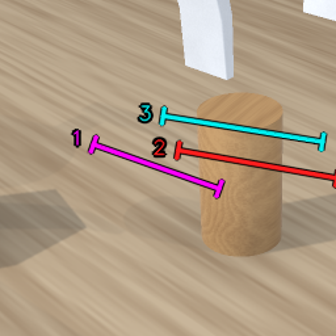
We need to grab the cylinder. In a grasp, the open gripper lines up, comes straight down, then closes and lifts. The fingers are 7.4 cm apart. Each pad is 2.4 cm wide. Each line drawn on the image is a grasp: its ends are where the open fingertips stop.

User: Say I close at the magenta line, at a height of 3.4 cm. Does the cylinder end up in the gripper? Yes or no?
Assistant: No
